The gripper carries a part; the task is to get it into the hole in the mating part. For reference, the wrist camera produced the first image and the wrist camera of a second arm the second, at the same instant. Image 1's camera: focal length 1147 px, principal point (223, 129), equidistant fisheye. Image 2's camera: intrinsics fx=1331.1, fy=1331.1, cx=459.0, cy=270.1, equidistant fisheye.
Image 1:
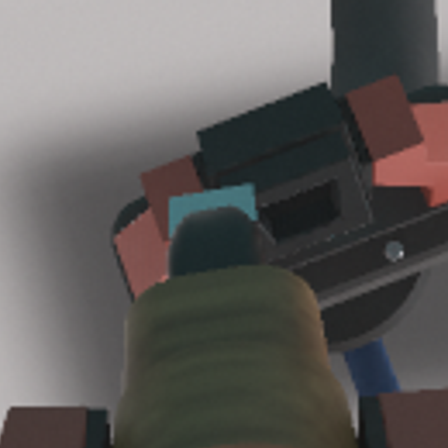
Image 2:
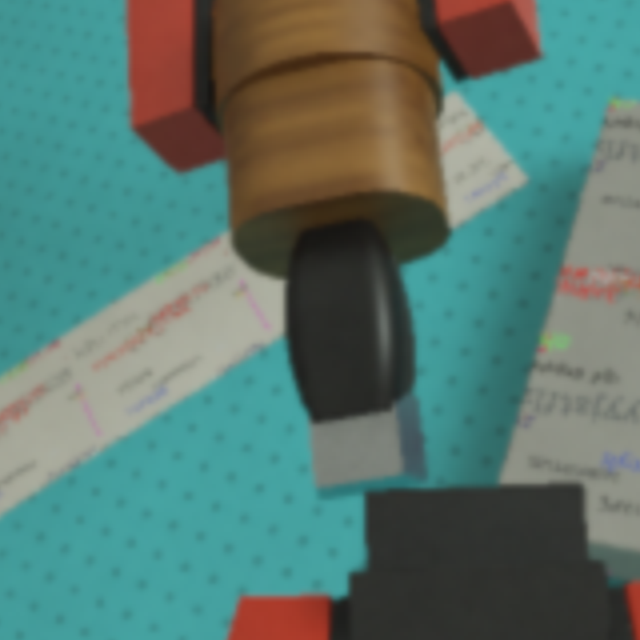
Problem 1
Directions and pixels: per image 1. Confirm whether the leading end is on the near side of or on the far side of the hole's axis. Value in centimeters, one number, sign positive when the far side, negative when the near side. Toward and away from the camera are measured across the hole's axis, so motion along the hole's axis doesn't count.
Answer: -0.95

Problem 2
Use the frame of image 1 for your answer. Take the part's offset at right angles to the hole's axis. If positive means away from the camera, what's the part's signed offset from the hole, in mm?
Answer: -9.5 mm

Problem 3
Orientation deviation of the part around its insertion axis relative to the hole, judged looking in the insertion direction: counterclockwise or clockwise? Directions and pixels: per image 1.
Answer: clockwise

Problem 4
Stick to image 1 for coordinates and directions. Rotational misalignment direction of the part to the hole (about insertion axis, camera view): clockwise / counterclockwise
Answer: clockwise

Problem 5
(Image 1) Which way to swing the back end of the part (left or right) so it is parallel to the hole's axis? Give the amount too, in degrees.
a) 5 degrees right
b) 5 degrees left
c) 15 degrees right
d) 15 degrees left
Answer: a

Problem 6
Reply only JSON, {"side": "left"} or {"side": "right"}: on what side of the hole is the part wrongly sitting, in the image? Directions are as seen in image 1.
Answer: {"side": "left"}

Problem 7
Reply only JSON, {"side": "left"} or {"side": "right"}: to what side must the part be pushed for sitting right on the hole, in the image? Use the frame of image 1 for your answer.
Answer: {"side": "right"}

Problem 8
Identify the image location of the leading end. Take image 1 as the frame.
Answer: (213, 206)

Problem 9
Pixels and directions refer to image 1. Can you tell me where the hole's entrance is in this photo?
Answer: (301, 214)

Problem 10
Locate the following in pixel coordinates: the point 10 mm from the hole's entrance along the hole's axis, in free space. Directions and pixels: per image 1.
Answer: (313, 248)

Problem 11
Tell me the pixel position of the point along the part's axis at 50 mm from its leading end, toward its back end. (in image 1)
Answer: (232, 433)

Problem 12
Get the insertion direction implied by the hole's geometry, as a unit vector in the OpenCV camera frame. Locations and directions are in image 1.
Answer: [-0.14, -0.47, 0.87]

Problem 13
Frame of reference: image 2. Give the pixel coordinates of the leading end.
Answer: (365, 486)

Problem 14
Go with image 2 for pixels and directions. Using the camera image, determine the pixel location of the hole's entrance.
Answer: (474, 501)

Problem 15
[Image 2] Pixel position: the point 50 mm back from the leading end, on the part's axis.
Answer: (330, 106)

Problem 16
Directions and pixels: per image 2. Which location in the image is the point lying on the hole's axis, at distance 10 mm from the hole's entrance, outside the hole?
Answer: (471, 410)

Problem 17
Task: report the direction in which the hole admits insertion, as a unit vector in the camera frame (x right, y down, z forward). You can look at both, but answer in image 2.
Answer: [0.03, 0.92, -0.40]

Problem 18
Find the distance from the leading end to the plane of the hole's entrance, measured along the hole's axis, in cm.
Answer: 0.46 cm

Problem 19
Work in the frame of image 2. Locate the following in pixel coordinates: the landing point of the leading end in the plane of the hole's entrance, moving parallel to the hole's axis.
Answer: (366, 526)

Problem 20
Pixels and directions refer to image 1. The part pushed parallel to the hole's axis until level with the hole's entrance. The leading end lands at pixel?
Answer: (209, 191)

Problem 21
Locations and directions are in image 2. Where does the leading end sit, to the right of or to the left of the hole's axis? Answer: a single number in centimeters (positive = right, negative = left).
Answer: -1.18
